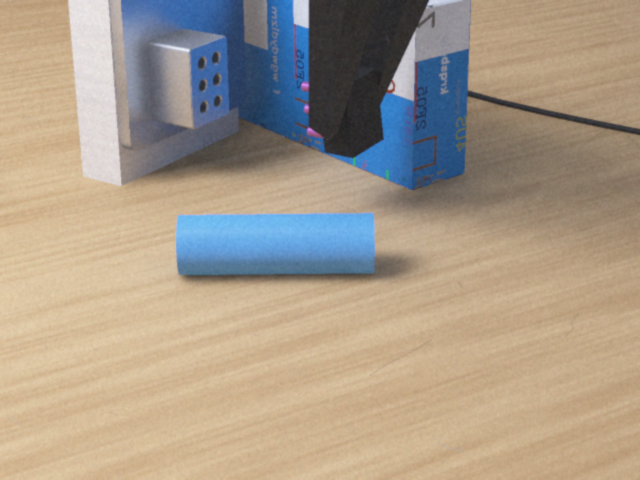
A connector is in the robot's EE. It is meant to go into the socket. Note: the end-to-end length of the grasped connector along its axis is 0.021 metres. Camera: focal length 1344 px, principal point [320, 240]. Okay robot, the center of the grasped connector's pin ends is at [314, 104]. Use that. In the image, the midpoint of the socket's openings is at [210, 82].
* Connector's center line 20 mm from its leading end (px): [362, 113]
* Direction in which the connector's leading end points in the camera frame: [-0.78, -0.20, 0.60]
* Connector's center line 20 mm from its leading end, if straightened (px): [365, 114]
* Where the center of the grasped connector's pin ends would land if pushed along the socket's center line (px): [210, 83]
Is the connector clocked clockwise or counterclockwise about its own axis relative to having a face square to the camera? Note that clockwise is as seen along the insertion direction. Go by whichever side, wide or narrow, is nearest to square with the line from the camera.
Counterclockwise
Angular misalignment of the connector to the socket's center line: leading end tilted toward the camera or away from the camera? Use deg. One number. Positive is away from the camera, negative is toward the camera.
6
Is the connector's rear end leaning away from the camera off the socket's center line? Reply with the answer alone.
No
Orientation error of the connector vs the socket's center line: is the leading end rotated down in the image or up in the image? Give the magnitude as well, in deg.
Down, 1°
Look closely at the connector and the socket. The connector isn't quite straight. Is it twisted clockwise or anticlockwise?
anticlockwise
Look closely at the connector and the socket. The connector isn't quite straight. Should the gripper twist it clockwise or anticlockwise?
clockwise
